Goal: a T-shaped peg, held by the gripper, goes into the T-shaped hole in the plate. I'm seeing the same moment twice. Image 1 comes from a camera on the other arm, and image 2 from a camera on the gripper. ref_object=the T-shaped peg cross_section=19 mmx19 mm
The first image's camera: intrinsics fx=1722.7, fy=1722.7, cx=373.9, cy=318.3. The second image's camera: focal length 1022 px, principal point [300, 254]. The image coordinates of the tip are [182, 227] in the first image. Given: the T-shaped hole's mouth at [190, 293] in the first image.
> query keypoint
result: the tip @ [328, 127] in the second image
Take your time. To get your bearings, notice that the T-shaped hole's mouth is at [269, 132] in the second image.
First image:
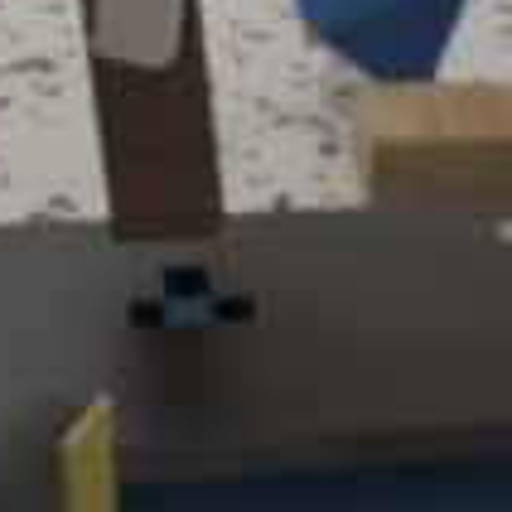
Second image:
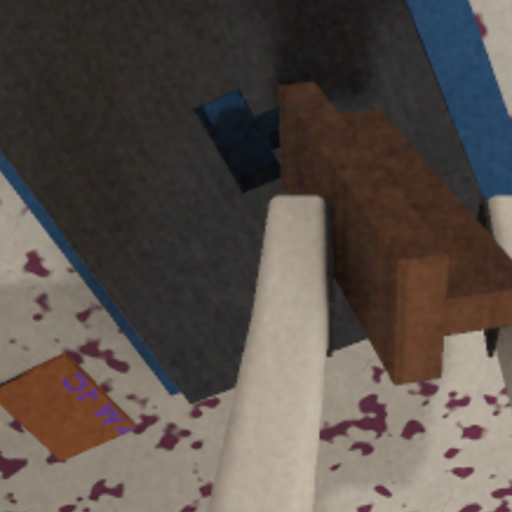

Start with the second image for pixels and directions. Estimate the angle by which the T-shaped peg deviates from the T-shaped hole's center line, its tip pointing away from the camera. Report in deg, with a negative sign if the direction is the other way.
+8
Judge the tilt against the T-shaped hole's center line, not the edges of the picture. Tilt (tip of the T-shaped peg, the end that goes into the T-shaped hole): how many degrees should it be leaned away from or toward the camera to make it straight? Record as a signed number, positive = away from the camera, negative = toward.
-8°
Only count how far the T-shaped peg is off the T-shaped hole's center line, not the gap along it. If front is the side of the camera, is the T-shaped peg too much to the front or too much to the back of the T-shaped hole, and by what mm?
Too much to the front, 3.3 mm.
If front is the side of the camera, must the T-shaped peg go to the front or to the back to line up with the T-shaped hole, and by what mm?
To the back, 3.3 mm.
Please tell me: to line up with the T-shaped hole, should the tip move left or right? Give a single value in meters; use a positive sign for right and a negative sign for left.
-0.0112
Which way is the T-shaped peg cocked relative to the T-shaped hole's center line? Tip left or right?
Left
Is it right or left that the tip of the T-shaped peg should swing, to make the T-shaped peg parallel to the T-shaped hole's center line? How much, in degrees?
Right, 10°
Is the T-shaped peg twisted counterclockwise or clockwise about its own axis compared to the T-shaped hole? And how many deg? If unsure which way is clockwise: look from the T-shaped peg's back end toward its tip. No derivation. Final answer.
Clockwise, 24°
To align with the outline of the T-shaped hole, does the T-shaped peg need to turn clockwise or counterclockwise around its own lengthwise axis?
Counterclockwise
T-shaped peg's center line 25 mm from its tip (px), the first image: [164, 88]
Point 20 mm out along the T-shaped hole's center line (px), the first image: [188, 187]
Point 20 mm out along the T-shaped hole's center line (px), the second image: [276, 191]
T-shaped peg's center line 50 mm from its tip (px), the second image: [420, 253]
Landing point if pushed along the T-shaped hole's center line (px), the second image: [324, 108]
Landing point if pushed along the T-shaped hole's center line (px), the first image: [183, 264]
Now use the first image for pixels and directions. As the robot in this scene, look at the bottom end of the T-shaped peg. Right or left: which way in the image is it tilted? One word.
right
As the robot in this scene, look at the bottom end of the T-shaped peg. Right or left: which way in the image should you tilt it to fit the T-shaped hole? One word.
left
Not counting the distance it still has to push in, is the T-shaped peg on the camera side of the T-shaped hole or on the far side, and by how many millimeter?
On the far side, 11.6 mm.
